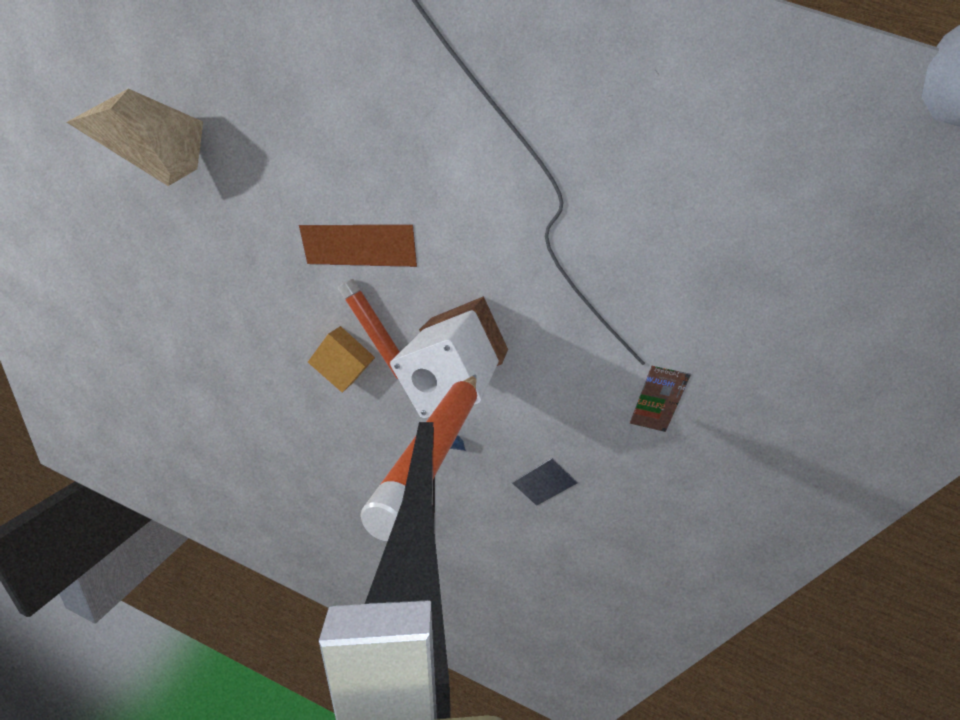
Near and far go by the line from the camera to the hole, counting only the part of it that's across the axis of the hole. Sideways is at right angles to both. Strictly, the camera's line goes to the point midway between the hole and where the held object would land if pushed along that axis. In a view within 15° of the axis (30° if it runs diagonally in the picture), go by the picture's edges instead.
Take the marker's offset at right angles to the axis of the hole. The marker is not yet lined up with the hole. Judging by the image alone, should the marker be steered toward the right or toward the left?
Toward the left
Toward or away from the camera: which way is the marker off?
Toward the camera
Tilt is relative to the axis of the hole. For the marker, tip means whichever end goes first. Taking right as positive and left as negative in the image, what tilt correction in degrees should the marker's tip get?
-2.4°
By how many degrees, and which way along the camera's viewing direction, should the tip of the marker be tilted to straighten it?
4.0° toward the camera
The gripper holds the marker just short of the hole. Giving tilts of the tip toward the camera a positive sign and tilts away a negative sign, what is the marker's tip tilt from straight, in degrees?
-4.0°
